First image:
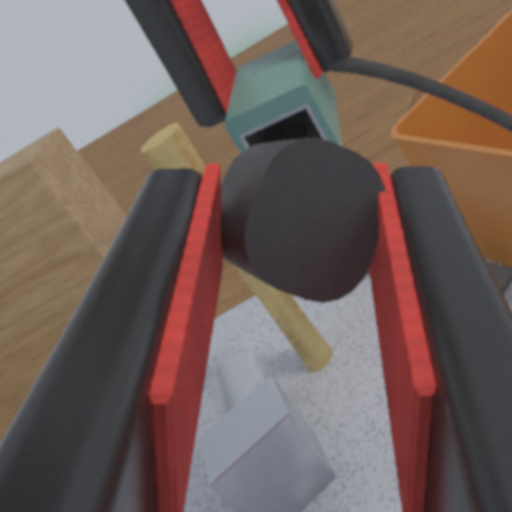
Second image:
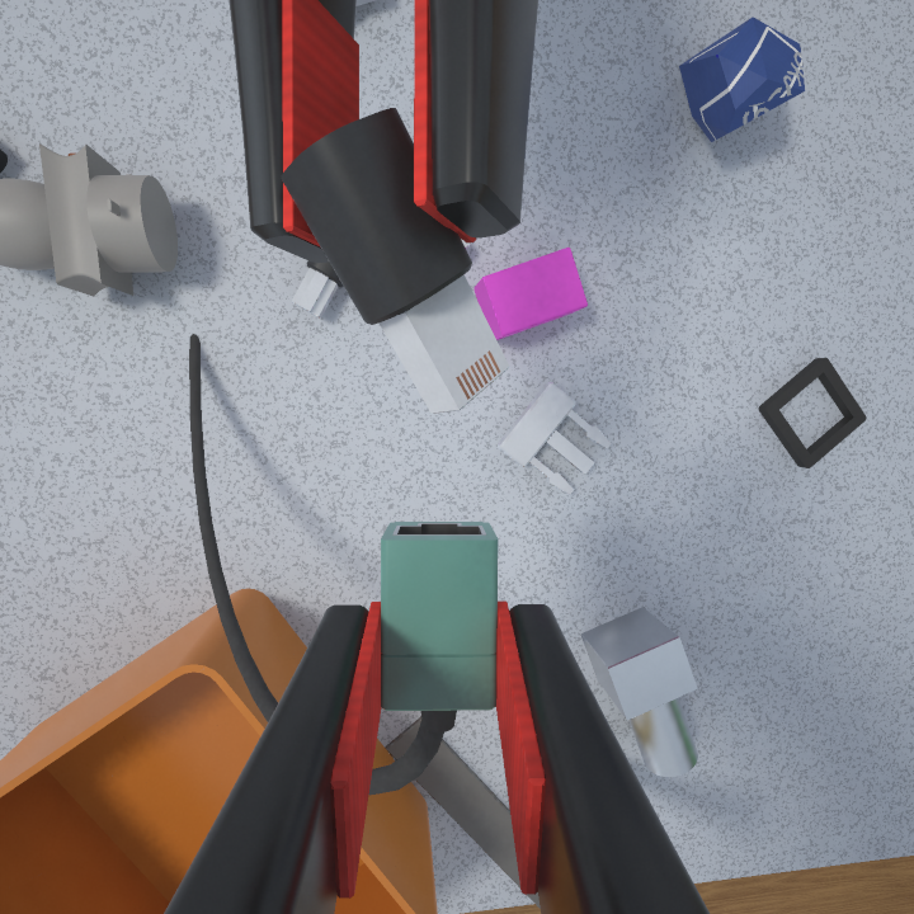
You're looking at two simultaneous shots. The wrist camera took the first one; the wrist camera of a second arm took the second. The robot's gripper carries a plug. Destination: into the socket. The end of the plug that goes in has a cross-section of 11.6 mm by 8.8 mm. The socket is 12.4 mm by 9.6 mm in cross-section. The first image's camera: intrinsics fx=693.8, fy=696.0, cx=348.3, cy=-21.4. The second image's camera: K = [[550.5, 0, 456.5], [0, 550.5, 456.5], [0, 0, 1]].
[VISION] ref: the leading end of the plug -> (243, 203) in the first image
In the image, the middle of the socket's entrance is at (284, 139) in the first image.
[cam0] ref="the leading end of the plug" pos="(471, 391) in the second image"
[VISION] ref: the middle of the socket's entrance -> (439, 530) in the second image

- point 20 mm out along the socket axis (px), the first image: (281, 204)

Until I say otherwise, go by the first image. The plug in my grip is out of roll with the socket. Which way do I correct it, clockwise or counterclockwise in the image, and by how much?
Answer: Clockwise, by 37.0°.

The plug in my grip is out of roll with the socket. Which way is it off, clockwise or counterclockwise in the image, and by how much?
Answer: Counterclockwise, by 37.0°.

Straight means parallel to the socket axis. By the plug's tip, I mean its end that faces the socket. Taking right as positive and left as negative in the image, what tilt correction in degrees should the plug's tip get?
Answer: 14.3°

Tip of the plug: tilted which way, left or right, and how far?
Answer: 14.3° to the left
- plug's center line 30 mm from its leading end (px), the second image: (361, 187)
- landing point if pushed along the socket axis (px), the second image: (470, 534)
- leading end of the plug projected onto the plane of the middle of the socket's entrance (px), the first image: (252, 134)

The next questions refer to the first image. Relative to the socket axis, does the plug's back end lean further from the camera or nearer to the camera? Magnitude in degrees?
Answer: nearer, 32.2°

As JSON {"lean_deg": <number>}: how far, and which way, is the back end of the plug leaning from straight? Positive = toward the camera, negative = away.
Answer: {"lean_deg": 32.2}
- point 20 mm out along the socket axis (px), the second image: (440, 398)
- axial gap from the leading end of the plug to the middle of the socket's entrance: 20.9 mm

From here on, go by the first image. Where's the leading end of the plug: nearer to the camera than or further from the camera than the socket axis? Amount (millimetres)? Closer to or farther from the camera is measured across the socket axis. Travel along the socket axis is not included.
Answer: nearer, 0.5 mm
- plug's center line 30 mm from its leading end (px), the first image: (303, 215)
